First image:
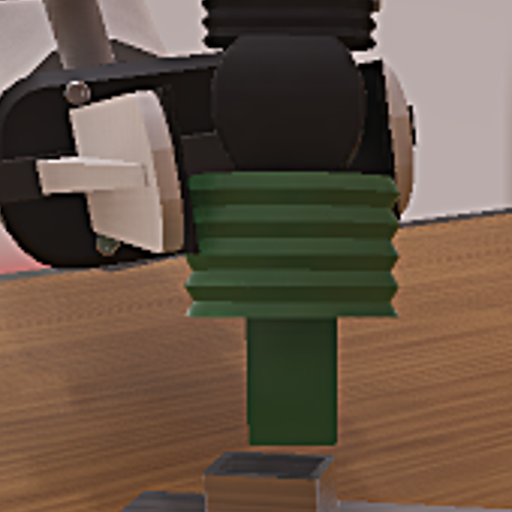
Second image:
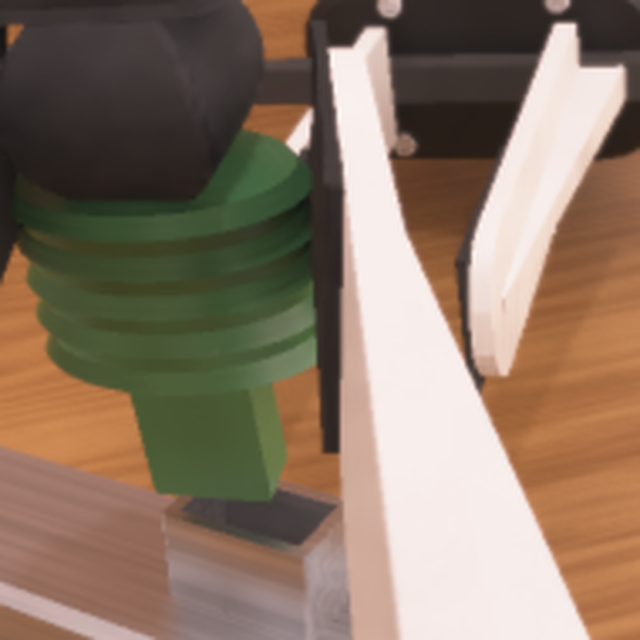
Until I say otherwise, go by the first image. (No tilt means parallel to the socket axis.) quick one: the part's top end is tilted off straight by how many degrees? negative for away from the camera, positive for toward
-10°
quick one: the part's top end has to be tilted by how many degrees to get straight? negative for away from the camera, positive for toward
+10°
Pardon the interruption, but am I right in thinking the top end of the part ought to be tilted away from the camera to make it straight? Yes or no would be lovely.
No
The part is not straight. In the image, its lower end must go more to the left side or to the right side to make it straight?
right
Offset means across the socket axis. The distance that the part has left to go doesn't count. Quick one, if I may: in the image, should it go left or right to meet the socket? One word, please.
left
